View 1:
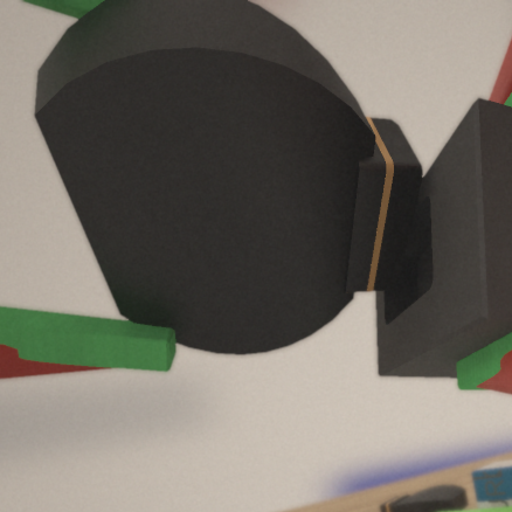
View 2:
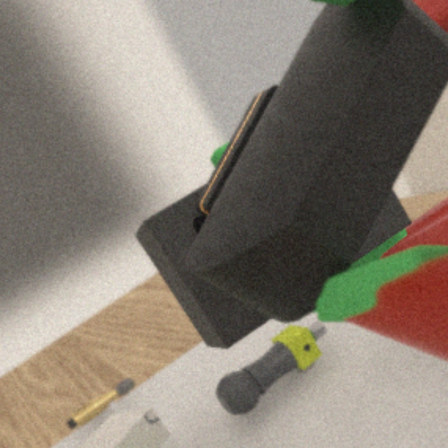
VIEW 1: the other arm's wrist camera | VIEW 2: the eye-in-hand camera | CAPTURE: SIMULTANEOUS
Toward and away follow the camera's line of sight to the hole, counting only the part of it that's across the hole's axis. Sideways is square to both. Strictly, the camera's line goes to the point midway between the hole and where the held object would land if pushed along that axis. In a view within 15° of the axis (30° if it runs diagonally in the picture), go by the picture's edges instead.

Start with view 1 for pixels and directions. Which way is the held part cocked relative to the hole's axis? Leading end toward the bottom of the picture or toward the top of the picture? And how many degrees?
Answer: Up, 8.4 degrees
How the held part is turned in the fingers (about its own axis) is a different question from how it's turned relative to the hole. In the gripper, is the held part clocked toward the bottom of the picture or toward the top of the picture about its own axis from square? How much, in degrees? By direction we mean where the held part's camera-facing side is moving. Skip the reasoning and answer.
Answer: Down, 27.7 degrees
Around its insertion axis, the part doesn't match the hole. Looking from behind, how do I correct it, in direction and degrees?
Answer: Clockwise by 29.2°
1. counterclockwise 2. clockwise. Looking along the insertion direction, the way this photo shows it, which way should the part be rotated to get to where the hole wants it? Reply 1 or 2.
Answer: 2
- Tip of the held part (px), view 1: x=396, y=211
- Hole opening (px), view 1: x=404, y=268
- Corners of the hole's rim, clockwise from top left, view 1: x=430, y=191, x=433, y=286, x=385, y=327, x=382, y=255
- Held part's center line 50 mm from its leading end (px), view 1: x=117, y=211
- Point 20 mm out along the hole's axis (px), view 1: x=309, y=257
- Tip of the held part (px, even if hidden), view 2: x=253, y=171
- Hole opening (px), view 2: x=265, y=221
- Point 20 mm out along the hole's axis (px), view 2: x=293, y=205
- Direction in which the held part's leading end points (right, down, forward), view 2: [-0.37, -0.16, 0.91]
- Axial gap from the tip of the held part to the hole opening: 2.3 mm
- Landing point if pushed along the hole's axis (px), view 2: x=250, y=174
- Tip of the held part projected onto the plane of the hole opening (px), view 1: x=407, y=213
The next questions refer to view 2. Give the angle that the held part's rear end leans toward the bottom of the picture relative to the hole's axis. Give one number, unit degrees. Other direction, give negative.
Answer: 7.9
